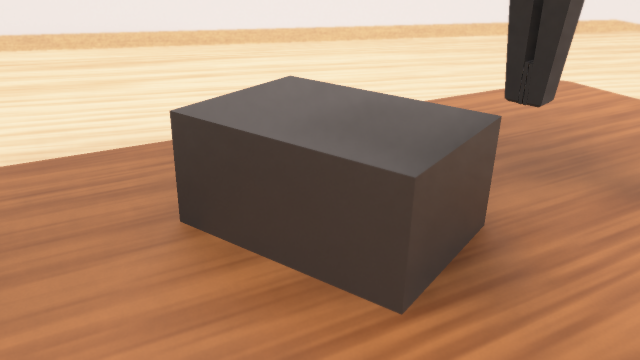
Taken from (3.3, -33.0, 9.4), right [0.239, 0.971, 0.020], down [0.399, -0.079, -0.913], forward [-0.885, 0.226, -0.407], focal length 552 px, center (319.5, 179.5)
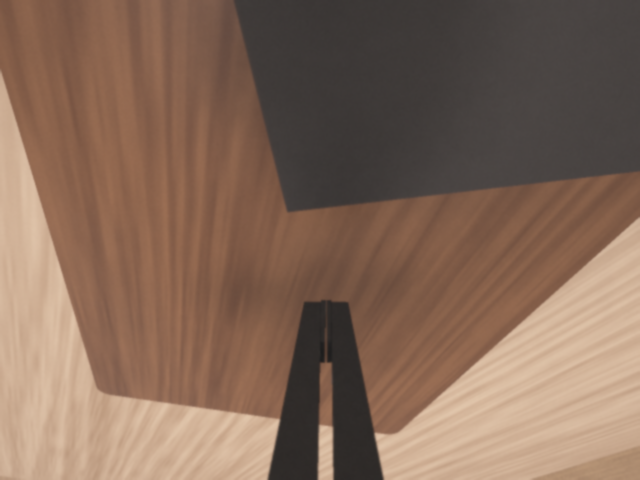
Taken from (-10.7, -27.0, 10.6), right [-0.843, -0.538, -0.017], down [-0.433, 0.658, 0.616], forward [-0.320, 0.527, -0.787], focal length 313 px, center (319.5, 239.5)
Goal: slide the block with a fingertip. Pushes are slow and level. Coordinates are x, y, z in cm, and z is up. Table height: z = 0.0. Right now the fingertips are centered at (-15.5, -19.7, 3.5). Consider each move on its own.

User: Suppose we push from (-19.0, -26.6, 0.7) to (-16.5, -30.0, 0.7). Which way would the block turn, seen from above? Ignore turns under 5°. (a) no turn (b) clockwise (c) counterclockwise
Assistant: c

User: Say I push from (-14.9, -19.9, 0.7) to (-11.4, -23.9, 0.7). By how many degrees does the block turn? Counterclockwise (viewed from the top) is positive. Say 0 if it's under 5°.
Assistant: -15

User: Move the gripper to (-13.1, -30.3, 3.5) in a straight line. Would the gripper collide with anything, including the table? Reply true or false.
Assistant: true
